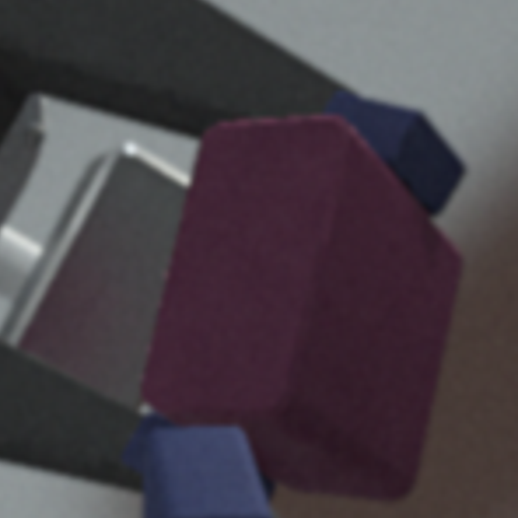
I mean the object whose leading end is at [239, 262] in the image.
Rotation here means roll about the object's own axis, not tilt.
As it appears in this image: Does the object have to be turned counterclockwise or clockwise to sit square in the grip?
Clockwise
